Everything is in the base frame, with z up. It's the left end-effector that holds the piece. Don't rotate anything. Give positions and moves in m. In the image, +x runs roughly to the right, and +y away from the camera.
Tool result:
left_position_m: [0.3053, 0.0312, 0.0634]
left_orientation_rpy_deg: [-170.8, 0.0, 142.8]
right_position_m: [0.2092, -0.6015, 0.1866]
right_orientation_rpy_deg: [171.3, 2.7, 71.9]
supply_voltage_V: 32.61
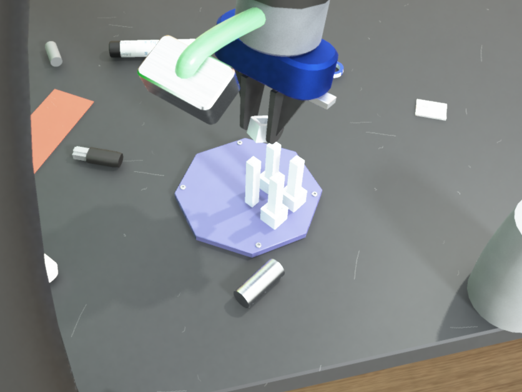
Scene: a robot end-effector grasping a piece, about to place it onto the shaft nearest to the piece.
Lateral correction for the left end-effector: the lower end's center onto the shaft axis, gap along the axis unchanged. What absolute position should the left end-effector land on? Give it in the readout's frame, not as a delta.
[0.3001, 0.0265, 0.0634]

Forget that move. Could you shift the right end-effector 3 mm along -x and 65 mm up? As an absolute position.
[0.2062, -0.6015, 0.2516]

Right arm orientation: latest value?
[171.3, 2.7, 71.9]
